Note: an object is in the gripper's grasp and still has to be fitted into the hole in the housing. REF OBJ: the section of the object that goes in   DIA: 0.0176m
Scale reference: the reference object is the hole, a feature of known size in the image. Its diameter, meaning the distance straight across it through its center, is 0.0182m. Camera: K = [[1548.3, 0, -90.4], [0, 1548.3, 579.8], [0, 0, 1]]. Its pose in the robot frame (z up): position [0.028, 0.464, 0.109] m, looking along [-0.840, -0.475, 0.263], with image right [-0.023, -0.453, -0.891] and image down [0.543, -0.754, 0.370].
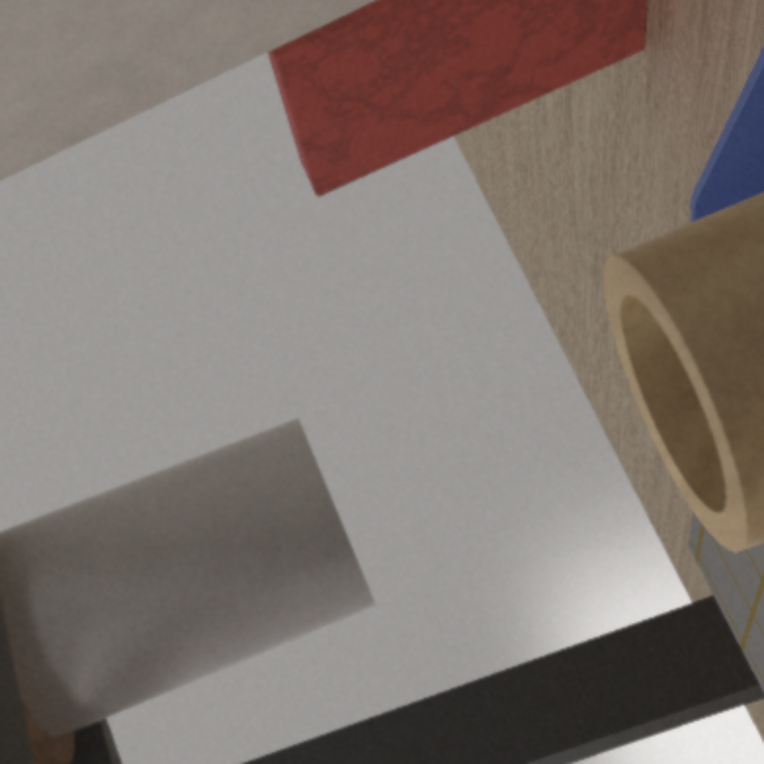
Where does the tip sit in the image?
[337, 511]
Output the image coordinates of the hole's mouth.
[671, 404]
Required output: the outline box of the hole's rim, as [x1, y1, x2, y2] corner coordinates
[620, 295, 725, 512]
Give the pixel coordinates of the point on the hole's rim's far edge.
[649, 412]
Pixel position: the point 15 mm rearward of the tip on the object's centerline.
[161, 581]
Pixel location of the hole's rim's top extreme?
[624, 296]
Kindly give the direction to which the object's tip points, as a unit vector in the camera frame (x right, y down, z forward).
[0.89, -0.37, -0.26]
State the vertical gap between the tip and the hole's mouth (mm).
26.0
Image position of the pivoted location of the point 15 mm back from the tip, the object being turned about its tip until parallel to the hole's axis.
[161, 581]
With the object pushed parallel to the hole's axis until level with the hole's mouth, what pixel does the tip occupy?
[671, 379]
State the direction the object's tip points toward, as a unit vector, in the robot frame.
[0.00, 0.00, -1.00]
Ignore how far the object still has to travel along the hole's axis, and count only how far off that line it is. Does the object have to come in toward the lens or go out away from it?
out
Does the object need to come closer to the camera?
No.
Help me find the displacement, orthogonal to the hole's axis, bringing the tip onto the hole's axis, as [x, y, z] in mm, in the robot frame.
[-1.7, -3.2, 0.0]
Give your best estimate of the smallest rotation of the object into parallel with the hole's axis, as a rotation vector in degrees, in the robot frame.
[0, 0, 0]
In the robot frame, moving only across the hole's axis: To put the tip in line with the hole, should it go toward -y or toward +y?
-y
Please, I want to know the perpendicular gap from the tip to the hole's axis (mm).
3.7
